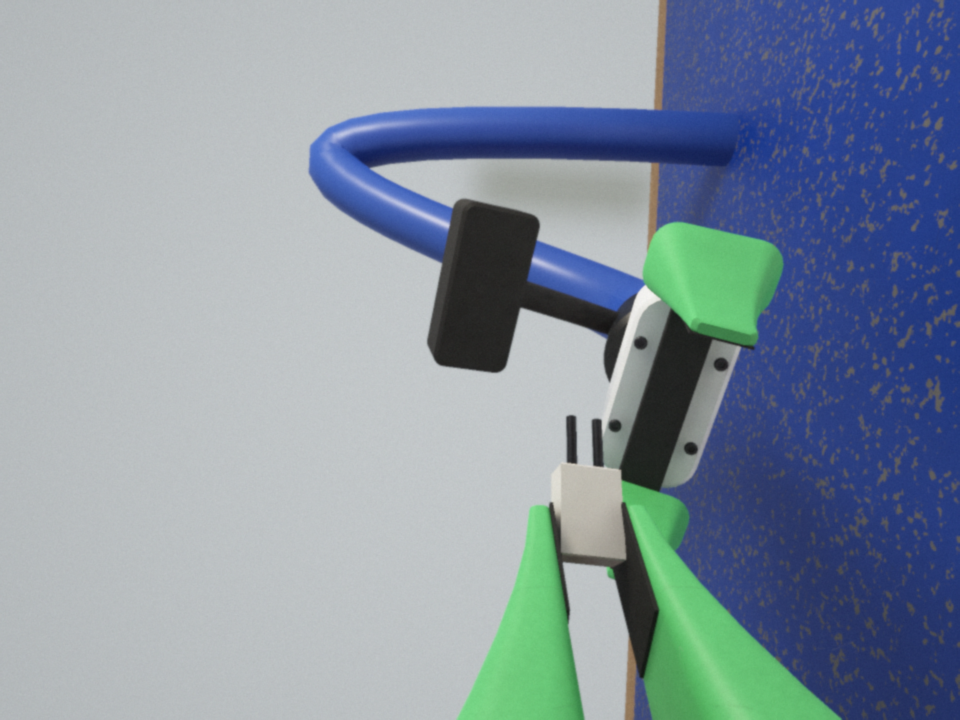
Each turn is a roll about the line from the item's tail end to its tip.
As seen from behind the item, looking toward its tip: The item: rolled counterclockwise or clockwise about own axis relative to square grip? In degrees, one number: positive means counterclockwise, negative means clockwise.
-9.5
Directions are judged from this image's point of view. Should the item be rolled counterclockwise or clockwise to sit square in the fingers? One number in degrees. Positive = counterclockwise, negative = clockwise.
+9.5
